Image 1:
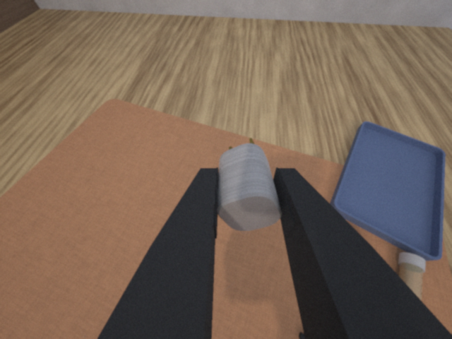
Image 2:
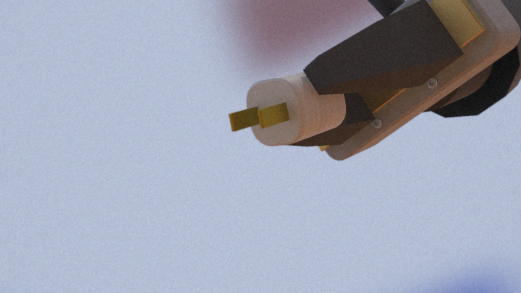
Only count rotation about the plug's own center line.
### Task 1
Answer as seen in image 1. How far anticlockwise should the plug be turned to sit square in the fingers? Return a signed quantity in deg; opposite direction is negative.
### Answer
-27
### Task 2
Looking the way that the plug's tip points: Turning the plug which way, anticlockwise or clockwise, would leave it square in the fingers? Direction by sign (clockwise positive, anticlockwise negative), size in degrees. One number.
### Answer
27
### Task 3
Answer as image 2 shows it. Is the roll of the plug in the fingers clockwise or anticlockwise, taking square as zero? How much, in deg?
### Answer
Clockwise, 27 deg
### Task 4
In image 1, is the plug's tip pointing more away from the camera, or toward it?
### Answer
Away
